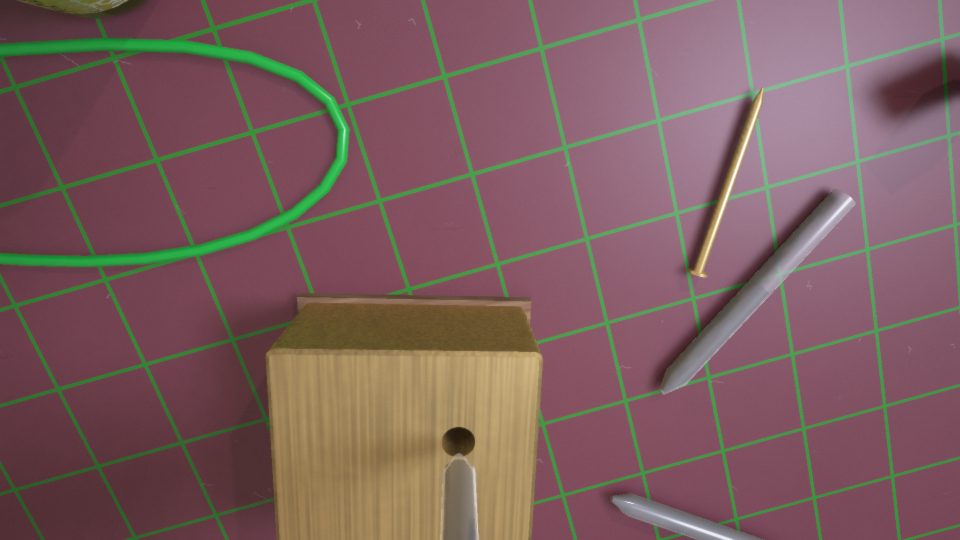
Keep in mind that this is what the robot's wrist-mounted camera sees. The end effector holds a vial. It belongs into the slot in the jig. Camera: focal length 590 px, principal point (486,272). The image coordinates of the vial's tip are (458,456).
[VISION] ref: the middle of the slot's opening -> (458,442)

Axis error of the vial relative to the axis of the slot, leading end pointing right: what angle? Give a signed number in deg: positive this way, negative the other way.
0
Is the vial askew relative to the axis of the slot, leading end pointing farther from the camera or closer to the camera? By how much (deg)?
closer, 1°
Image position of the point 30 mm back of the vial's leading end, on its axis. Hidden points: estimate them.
(459,535)
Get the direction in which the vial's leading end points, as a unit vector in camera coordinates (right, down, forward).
[-0.05, -0.27, 0.96]
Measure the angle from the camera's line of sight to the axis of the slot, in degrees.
31°
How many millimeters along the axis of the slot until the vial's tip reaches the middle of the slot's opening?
8.5 mm
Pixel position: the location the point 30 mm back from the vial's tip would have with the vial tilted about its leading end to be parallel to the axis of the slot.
(460,532)
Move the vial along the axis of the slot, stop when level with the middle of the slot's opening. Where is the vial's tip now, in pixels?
(458,439)
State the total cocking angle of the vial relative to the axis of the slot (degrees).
1°
